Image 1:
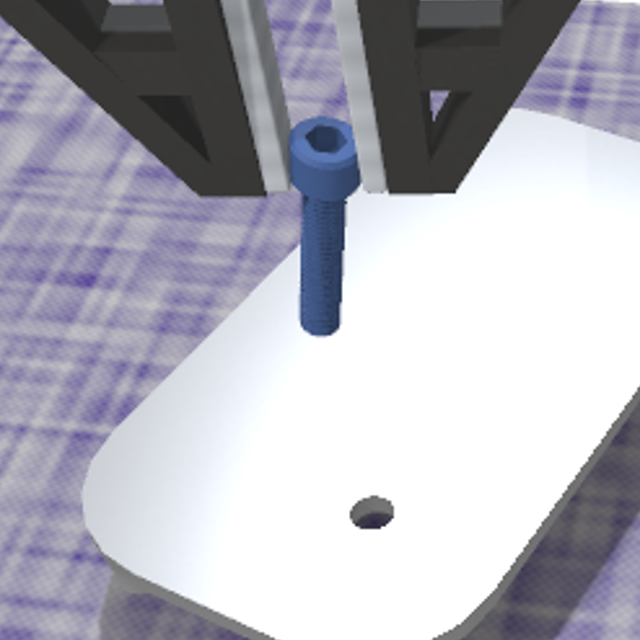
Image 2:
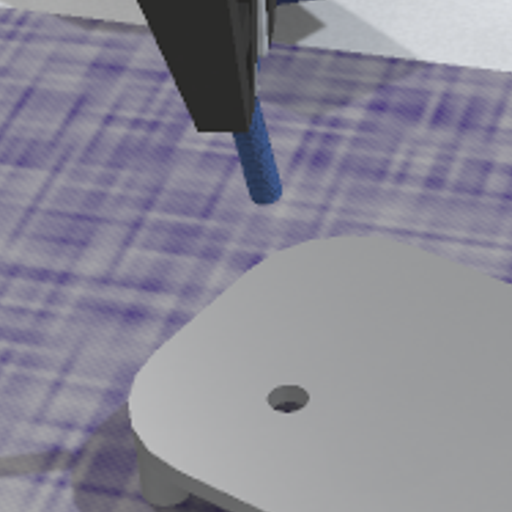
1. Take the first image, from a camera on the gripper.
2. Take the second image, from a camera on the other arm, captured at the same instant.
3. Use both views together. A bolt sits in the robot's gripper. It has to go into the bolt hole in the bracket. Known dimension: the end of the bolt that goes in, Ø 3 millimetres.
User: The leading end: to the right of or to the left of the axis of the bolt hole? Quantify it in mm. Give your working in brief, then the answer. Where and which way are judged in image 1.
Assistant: Leading end at (319, 322), bolt hole at (372, 512)
Gap along the axis ≈ 22.8 mm
Pushed straight in, it lands at (363, 521)
Its miss has a component of 10.2 px to the left
Scale that way ≈ 11.64 px/mm
Offset = 10.2 / 11.64 = 0.9 mm
Answer: 0.9 mm left
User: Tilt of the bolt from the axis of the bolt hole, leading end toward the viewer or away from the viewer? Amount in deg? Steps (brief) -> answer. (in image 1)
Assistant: Leading end at (319, 322)
10 mm back along its center line: (323, 224)
If it were straight, that would be at (295, 210)
The difference has a component of 14.9 px toward the viewer
At about 9.35 px/mm, that's 14.9 / 9.35 = 1.6 mm
Its tail end leans asin(1.6 / 10) = 9° that way, so its leading end points away from the viewer
Answer: 9° away
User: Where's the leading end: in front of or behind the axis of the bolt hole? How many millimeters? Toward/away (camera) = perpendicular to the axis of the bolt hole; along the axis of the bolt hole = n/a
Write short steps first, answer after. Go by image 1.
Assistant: Image 1: leading end at (319, 322), bolt hole at (372, 512)
Image 2: leading end at (266, 193), bolt hole at (288, 398)
Let g be the gap along the axis, d the offset away from image 1's camera, and s the offset to the right in image 1
s ≈ -0.9 mm
In image 1 it looks 14.5 mm out along the axis: 0.66 g + 0.75 d = 14.5
In image 2 it looks -0.8 mm across the axis (right is positive): 1.0 d + 0.07 s = -0.8
Solving: g = 22.8 mm, d = -0.7 mm
Answer: 0.7 mm in front
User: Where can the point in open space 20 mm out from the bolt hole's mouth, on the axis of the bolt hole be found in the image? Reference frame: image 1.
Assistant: (336, 341)
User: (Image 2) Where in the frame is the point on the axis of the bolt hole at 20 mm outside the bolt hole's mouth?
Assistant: (277, 224)
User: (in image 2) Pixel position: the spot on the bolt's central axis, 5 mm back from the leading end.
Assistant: (255, 152)
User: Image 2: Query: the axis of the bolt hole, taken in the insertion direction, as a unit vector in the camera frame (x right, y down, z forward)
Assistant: [0.02, 0.70, 0.72]
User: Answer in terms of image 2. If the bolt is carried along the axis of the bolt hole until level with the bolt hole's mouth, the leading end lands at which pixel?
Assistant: (279, 393)
